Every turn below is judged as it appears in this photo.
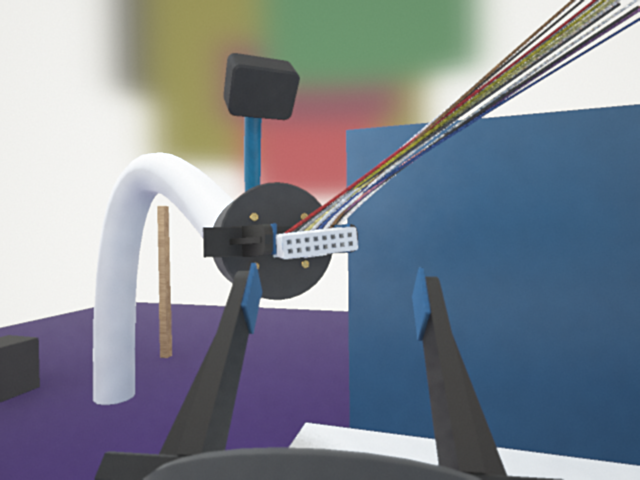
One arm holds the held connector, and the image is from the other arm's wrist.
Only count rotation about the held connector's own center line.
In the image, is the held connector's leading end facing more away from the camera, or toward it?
Toward

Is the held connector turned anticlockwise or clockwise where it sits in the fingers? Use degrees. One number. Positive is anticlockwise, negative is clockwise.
+5.7
